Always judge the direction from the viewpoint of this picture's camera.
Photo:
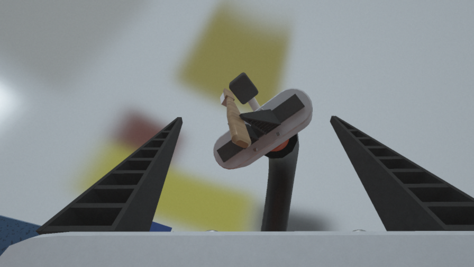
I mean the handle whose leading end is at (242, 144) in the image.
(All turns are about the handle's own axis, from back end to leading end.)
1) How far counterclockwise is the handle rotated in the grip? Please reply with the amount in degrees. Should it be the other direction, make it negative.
20.4
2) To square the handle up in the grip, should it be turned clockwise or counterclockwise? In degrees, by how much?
20.4 deg clockwise
